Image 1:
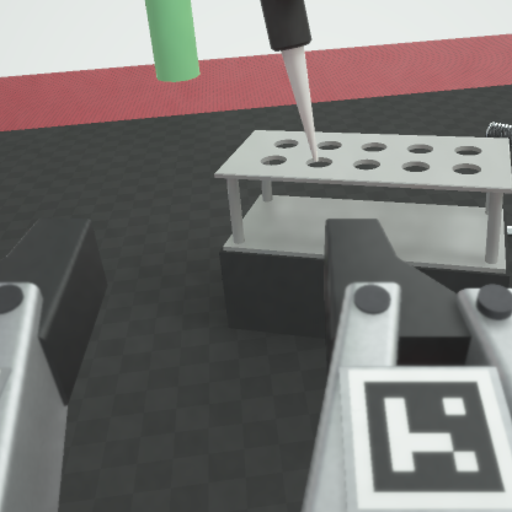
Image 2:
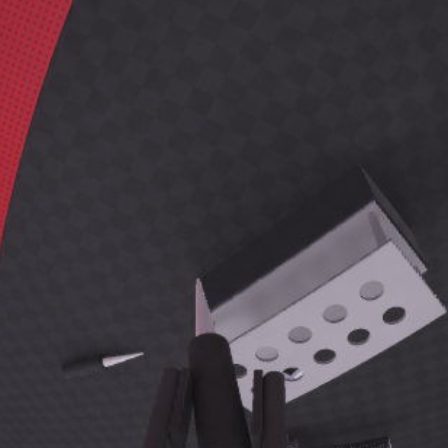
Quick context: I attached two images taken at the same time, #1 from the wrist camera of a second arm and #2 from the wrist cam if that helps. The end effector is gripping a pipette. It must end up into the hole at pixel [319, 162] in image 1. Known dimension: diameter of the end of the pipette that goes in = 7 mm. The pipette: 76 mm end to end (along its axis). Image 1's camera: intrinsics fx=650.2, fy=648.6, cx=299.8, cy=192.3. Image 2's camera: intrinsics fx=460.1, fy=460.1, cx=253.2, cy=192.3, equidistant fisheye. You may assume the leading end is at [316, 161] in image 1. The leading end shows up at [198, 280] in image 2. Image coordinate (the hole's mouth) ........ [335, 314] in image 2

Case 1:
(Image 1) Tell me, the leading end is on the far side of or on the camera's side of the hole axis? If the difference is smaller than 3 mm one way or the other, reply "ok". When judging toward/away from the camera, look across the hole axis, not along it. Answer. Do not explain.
Camera's side

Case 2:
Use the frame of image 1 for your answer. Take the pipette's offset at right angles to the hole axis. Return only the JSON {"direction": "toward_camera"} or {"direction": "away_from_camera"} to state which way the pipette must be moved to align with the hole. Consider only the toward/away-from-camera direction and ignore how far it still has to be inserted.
{"direction": "away_from_camera"}

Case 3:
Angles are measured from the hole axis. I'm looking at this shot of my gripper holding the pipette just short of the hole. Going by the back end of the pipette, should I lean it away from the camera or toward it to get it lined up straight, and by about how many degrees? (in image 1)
Toward the camera, 8°

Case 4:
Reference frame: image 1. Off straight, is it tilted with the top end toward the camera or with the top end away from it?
Top away
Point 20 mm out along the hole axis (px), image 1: [317, 117]
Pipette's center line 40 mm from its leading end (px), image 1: [288, 29]
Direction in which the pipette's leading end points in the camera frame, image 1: [0.21, 0.94, 0.28]
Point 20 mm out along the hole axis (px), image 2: [340, 344]
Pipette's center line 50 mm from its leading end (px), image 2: [214, 384]
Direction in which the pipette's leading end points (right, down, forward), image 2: [-0.18, -0.39, 0.90]
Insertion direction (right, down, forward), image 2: [0.02, -0.44, 0.90]
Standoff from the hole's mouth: 28.6 mm
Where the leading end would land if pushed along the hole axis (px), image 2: [206, 237]
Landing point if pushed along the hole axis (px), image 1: [320, 242]
